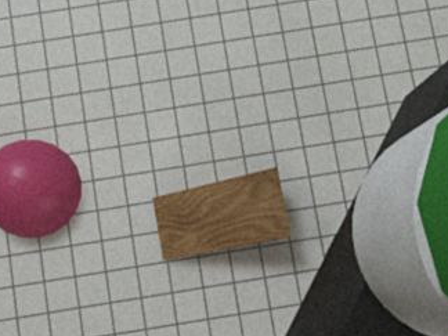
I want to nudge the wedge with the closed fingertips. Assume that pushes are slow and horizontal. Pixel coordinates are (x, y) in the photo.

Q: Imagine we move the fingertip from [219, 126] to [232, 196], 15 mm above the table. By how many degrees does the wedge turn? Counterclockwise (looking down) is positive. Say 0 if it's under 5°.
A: 0
